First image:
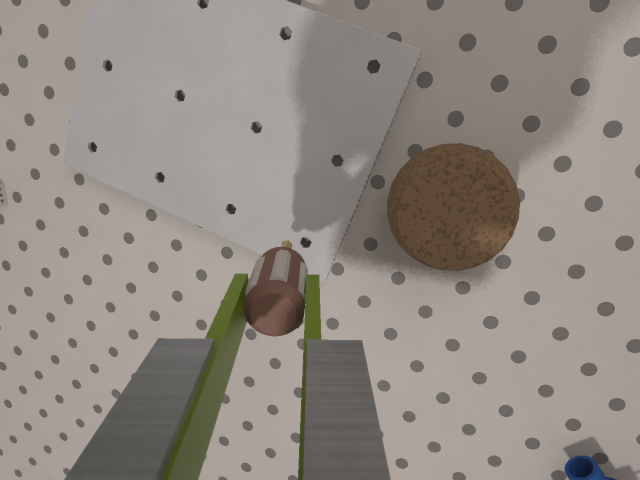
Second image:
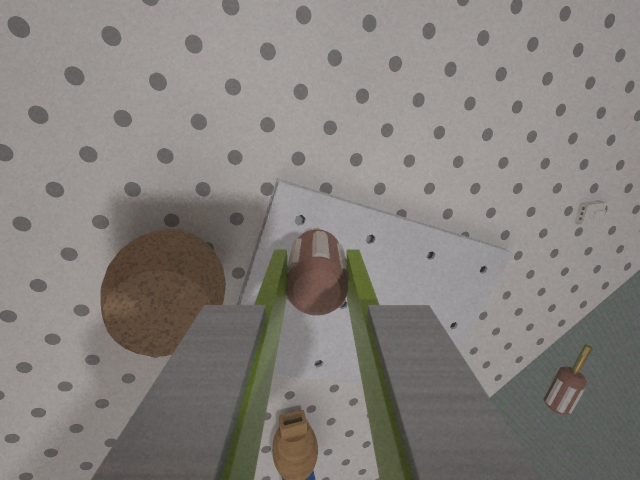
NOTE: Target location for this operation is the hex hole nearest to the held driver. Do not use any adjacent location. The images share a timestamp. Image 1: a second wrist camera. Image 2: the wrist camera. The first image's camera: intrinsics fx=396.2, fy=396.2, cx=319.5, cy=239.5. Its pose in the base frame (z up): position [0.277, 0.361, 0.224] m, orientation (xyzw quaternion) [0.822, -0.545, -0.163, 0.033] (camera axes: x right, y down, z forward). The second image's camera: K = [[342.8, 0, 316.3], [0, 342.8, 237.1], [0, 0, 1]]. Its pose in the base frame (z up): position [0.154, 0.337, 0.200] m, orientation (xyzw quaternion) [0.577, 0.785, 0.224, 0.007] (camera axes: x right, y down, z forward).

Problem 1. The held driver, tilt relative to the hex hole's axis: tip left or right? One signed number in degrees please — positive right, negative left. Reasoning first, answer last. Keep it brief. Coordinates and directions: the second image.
Tip at (316, 232)
50 mm back along its center line: (316, 265)
If it were straight, that would be at (345, 273)
The difference has a component of 28.1 px left
At about 2.28 px/mm, that's 28.1 / 2.28 = 12.3 mm
Its tail end leans asin(12.3 / 50) = 14° that way, so its tip points right
Answer: +14
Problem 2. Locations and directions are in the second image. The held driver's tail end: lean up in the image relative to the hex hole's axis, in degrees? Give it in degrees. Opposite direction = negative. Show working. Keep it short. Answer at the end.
Tip at (316, 232)
50 mm back along its center line: (316, 265)
If it were straight, that would be at (345, 273)
The difference has a component of 8.8 px up in the image
At about 2.11 px/mm, that's 8.8 / 2.11 = 4.2 mm
Its tail end leans asin(4.2 / 50) = 5° that way, so its tip points down in the image
Answer: +5
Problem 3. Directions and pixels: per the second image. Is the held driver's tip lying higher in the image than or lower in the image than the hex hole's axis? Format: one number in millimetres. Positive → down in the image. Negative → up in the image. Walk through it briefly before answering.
Tip at (316, 232), hex hole at (300, 220)
Gap along the axis ≈ 16.7 mm
Pushed straight in, it lands at (310, 222)
Its miss has a component of 3.4 px down in the image
Scale that way ≈ 1.58 px/mm
Offset = 3.4 / 1.58 = 2.2 mm
Answer: +2.2
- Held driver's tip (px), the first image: (286, 245)
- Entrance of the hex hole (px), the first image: (305, 242)
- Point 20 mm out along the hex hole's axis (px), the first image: (295, 251)
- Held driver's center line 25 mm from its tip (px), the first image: (283, 262)
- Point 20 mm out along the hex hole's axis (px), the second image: (307, 231)
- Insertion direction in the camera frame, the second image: [-0.25, -0.36, 0.90]
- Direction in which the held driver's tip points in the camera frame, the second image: [0.00, -0.29, 0.96]
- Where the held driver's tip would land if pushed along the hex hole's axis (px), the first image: (295, 238)
